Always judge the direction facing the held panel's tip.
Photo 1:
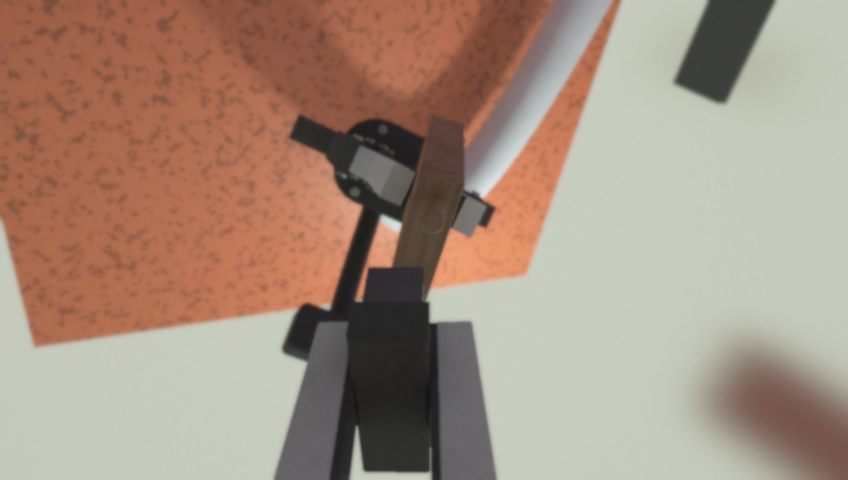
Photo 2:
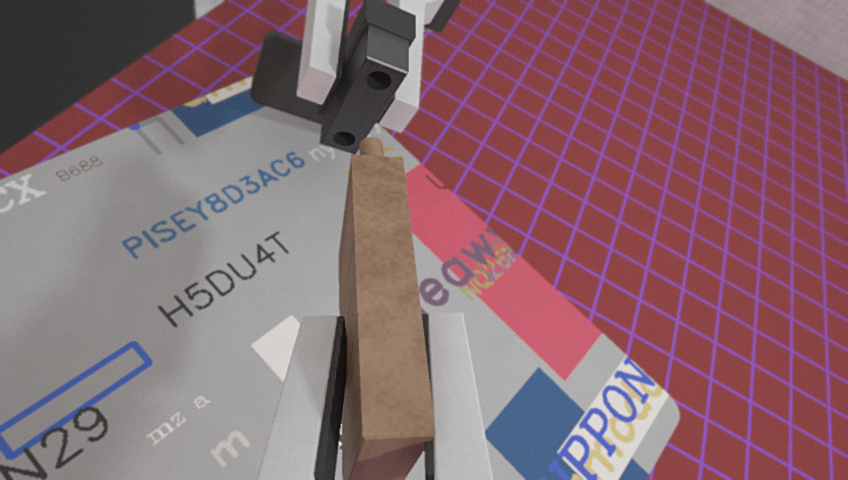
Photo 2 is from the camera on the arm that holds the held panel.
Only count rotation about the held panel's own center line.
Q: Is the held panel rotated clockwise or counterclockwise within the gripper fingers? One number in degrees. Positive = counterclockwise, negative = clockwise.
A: 11
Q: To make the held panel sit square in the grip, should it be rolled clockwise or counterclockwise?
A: clockwise
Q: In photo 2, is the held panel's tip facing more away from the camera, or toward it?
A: away
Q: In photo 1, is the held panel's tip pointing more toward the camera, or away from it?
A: toward
